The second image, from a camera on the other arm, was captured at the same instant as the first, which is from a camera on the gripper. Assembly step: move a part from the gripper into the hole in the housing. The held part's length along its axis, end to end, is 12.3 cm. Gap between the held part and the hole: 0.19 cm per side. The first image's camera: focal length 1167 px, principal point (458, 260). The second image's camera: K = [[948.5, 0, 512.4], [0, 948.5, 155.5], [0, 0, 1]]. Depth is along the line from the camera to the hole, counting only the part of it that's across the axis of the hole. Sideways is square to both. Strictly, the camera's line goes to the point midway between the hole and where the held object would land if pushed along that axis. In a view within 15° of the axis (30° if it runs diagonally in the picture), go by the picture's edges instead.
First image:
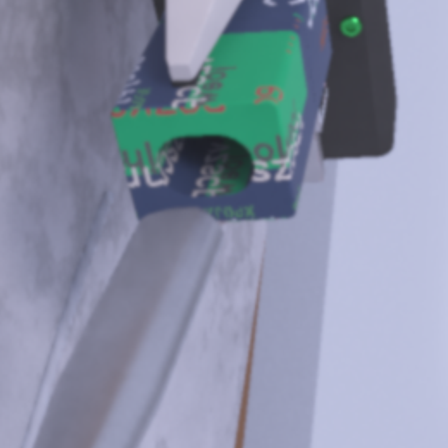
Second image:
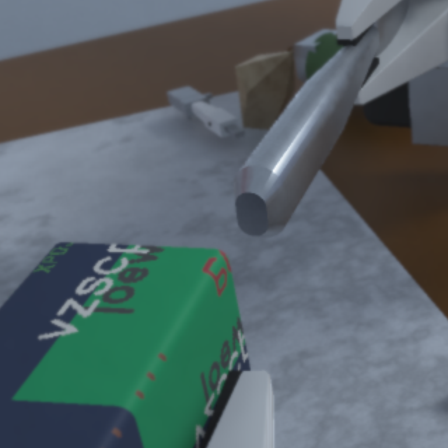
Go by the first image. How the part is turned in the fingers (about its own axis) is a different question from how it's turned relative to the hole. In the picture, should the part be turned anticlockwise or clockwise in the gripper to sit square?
clockwise
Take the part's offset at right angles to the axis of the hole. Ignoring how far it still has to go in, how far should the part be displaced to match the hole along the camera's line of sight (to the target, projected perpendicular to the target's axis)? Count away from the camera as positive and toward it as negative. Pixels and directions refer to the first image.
+5.5 mm
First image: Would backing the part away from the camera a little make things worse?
No
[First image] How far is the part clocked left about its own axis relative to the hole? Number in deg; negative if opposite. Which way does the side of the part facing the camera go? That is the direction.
3
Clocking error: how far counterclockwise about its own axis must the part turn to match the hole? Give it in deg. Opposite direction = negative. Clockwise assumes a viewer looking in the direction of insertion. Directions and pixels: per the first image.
-3
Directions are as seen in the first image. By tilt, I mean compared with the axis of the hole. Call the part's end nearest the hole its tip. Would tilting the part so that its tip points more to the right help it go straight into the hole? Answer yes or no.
no
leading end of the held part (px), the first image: (186, 221)
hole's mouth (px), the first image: (205, 165)
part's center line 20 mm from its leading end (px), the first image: (152, 298)
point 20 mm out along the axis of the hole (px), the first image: (182, 228)
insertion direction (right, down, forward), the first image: [0.00, -0.57, 0.82]
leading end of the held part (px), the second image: (251, 214)
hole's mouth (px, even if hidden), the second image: (160, 329)
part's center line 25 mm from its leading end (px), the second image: (298, 145)
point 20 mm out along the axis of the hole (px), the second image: (213, 246)
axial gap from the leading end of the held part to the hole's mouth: 25.5 mm
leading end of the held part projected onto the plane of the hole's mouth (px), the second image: (191, 316)
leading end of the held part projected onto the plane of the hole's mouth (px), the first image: (215, 140)
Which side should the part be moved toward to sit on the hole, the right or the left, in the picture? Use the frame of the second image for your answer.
left
